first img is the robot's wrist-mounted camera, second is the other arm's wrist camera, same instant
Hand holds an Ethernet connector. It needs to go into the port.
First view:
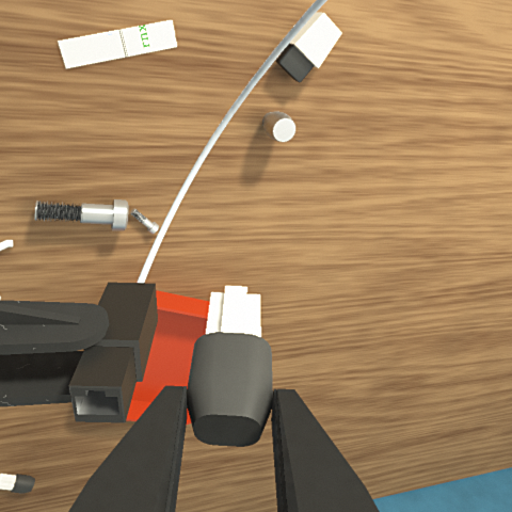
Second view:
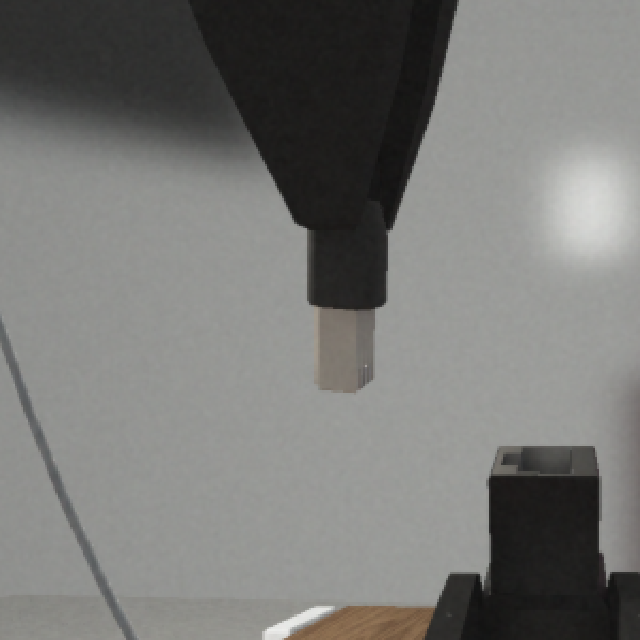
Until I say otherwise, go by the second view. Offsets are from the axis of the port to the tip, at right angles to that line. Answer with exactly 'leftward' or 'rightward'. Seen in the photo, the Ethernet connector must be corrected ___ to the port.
rightward
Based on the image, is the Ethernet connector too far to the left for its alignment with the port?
Yes
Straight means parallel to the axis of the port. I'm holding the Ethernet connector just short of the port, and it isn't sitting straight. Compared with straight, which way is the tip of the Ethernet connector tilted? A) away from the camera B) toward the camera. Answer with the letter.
A
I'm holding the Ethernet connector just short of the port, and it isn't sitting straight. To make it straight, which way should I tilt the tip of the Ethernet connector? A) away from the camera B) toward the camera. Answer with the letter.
B
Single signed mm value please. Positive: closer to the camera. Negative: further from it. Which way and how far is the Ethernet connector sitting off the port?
-45.0
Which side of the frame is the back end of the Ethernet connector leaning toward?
Right
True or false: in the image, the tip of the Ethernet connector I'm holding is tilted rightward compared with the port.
False
